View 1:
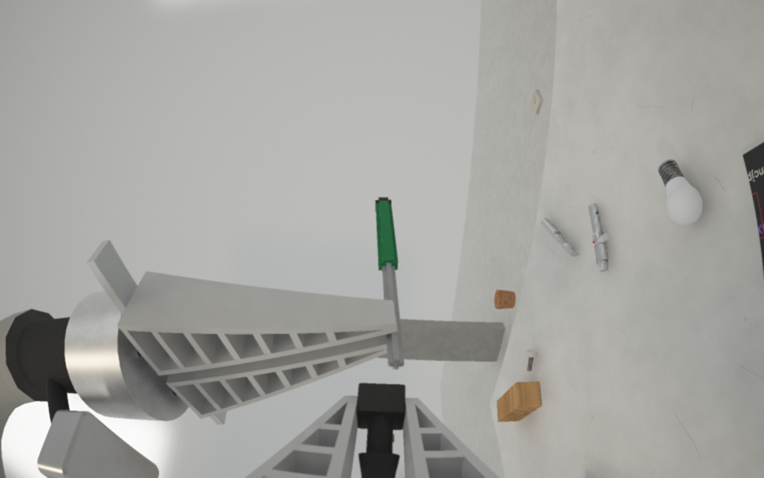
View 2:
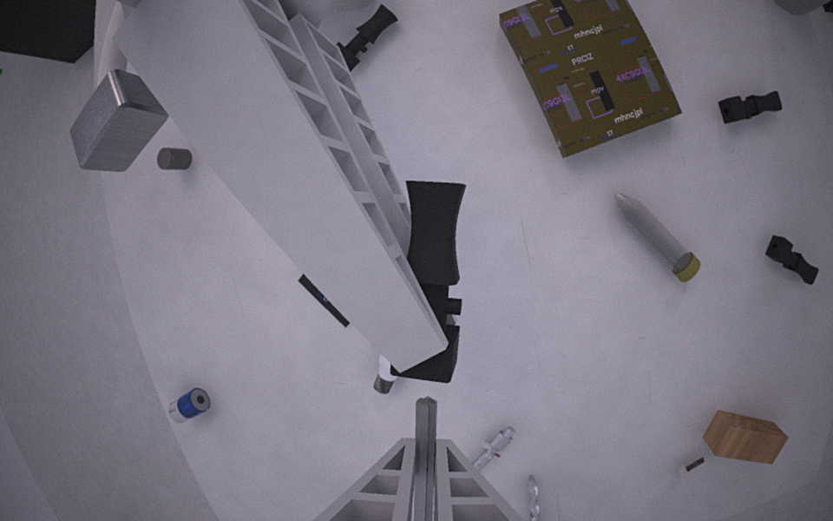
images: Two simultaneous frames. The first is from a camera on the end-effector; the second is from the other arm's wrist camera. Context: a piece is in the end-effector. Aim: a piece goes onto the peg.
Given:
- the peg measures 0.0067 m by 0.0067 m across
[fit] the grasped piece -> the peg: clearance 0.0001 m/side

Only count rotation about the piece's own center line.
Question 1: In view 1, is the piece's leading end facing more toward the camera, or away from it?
away
